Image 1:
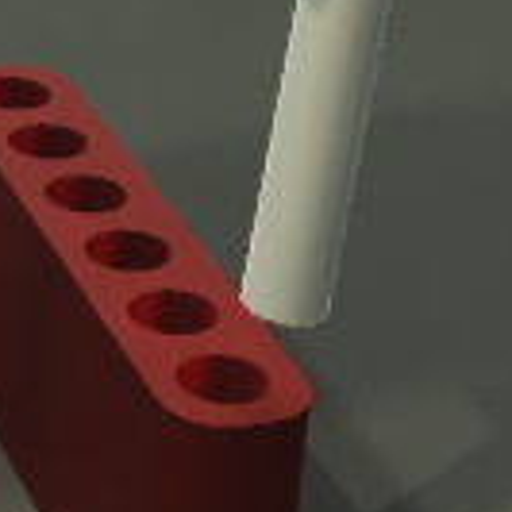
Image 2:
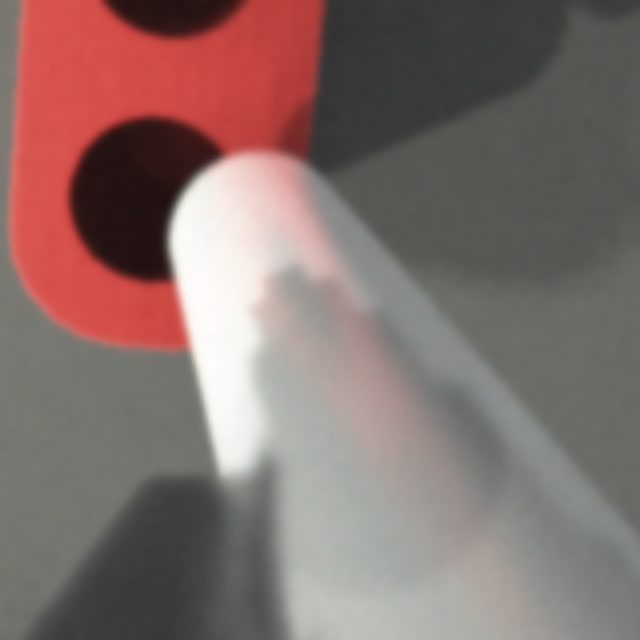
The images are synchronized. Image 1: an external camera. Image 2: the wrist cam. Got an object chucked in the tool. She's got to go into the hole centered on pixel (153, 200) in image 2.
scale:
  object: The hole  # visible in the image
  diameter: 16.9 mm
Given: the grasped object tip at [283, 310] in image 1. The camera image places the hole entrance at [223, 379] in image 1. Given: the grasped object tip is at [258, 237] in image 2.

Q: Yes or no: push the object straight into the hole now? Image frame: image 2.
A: No. Swing the object's rear end 7° left, pivoting on its leading end. Shift the object 10.4 mm left and 0.7 mm up in the image. Then push it straight in.
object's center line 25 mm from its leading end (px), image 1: [309, 177]
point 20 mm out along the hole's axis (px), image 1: [233, 276]
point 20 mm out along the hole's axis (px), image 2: [133, 251]
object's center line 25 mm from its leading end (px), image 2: [293, 306]
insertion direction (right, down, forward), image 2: [0.00, -0.21, 0.98]
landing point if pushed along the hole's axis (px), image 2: [260, 207]
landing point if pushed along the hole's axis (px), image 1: [277, 371]
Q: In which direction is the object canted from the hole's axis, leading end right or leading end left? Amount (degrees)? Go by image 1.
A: 5° left
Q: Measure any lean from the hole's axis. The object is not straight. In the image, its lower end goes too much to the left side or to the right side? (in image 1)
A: left
